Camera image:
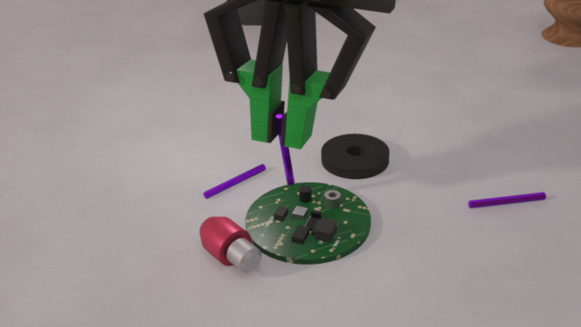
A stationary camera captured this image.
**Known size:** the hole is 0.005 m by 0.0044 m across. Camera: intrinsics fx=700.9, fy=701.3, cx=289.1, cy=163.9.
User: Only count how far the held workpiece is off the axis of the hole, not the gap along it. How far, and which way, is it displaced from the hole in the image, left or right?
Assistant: 22.1 mm left
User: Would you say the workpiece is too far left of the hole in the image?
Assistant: Yes
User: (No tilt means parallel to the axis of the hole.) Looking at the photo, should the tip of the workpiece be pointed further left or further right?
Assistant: It should be pointed further left.
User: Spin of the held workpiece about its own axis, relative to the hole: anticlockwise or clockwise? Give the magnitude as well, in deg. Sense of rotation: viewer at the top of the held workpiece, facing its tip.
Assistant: Hard to tell from this view: probably between 18 degrees clockwise and 31 degrees anticlockwise. A closer look or another angle would help.
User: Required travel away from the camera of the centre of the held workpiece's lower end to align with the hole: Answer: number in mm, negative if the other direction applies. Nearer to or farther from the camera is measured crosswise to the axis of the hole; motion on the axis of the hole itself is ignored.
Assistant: -8.9
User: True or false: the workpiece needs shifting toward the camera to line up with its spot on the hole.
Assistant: True
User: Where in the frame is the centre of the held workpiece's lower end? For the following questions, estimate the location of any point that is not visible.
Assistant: (291, 183)
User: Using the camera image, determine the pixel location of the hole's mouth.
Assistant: (332, 194)
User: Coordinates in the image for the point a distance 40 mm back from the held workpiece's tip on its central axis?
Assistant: (279, 119)
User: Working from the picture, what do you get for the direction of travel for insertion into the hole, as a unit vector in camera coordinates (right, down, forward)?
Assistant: [0.04, 0.84, 0.55]
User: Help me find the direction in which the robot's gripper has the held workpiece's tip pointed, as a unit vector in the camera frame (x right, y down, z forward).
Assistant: [0.14, 0.83, 0.54]
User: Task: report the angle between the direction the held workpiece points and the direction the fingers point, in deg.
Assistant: 14 degrees
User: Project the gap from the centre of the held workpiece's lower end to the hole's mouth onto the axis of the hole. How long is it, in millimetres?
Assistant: 1.6 mm
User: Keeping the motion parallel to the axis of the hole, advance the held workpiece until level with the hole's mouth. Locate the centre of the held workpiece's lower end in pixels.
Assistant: (291, 186)
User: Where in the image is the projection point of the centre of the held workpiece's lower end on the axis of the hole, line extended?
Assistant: (332, 192)
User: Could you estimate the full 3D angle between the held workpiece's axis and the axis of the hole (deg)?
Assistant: 6 degrees
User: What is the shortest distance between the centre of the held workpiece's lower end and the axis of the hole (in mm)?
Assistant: 23.8 mm
